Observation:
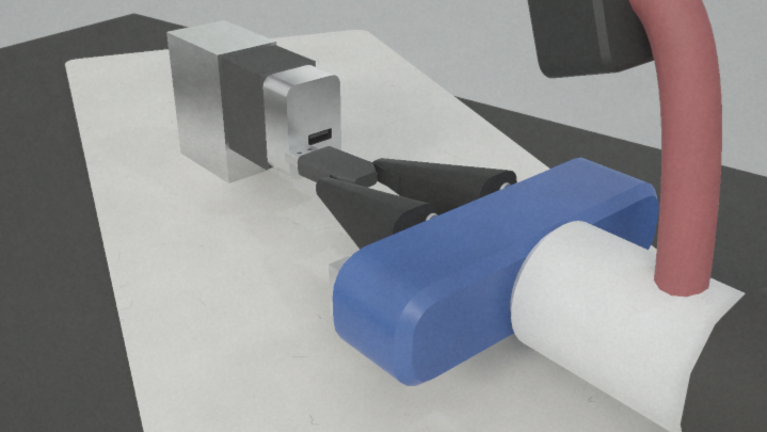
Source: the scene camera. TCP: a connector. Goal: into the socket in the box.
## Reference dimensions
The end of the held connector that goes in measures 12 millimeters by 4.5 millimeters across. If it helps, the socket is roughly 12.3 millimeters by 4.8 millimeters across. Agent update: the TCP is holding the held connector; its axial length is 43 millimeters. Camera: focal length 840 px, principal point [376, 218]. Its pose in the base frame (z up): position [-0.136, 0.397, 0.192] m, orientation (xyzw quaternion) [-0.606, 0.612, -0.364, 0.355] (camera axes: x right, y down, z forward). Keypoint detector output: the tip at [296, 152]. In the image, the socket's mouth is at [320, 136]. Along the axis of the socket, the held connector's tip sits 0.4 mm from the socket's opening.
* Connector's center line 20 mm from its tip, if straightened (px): [326, 168]
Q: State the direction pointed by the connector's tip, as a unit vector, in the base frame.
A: [0.74, 0.66, -0.06]
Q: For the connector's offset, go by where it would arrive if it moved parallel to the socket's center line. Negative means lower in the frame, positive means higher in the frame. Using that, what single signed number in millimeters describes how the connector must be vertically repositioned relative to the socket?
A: +10.4 mm
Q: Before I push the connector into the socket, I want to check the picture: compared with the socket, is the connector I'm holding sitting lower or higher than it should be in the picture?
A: lower
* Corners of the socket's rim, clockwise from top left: [307, 135], [331, 127], [331, 138], [308, 146]
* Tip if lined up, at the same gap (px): [320, 137]
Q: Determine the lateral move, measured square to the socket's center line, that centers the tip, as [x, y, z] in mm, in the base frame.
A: [8.1, -9.6, 3.5]
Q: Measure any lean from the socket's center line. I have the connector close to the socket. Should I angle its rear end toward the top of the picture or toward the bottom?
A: Bottom
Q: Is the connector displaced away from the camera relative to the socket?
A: No
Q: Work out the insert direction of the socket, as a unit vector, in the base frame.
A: [0.76, 0.64, 0.00]
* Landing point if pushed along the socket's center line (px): [295, 152]
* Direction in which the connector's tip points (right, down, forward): [-0.68, -0.30, 0.67]
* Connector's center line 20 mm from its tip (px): [327, 165]
